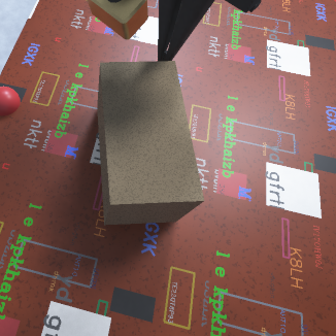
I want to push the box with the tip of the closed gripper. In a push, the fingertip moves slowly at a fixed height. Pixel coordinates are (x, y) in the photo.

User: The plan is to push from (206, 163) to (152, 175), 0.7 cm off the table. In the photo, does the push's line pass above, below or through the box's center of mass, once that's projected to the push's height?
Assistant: Below it

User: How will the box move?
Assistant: It slides, and turns clockwise by about 20° (seen from above).
